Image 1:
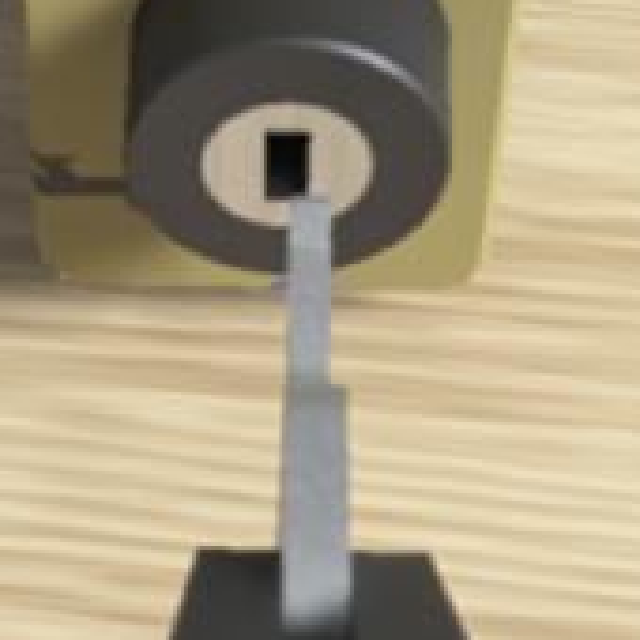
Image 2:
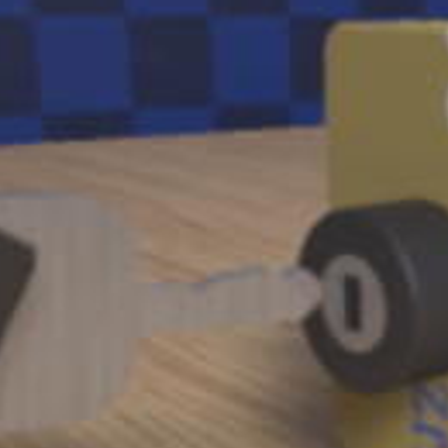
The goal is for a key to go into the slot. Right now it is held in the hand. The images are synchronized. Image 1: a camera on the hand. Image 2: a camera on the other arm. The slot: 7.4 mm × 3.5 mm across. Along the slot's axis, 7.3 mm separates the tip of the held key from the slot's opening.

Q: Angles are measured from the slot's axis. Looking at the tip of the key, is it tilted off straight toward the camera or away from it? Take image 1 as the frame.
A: Away
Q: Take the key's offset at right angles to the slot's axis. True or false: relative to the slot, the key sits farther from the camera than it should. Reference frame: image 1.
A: False
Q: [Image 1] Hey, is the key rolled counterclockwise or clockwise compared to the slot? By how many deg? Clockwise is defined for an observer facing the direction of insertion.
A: 1° clockwise
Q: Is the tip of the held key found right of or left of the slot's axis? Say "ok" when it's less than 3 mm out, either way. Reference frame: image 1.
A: ok
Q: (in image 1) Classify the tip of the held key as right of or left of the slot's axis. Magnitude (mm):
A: 1.7 mm right
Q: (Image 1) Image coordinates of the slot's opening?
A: [286, 166]
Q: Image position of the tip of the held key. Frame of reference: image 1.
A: [309, 206]
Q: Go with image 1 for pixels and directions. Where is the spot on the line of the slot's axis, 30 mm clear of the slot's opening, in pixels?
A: [282, 485]
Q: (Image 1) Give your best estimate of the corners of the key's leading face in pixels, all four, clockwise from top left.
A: [290, 195], [329, 196], [327, 217], [289, 216]
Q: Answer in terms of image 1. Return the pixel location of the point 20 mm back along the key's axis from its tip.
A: [308, 405]
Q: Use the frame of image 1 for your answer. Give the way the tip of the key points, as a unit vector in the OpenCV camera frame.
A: [0.04, -0.79, 0.61]
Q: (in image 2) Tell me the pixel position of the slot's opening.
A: [352, 303]
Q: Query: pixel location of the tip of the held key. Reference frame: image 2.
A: [315, 288]
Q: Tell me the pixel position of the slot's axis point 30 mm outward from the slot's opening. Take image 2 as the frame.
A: [146, 347]
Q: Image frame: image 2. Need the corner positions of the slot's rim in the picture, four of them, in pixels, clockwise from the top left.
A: [343, 273], [361, 277], [362, 333], [344, 328]
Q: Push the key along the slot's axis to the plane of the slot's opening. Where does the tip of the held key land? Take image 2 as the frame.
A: [360, 279]
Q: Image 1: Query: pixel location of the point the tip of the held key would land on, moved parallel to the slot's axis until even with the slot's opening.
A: [309, 133]
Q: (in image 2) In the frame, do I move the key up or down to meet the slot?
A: down
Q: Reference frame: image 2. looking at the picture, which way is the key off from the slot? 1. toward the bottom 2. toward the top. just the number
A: 2
